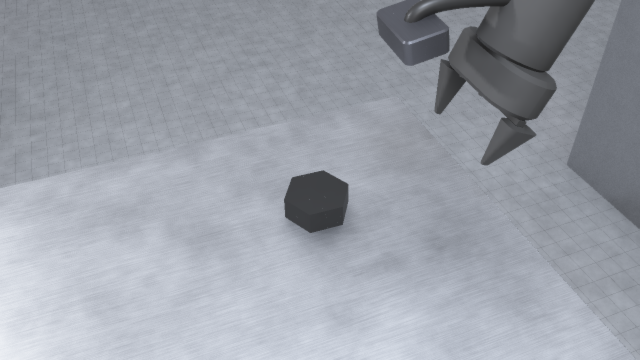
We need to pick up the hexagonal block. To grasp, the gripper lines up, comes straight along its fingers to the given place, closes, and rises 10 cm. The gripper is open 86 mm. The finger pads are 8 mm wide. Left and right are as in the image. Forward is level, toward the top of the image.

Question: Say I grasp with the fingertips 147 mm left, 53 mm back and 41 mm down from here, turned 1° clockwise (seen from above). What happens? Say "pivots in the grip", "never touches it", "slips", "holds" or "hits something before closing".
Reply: holds
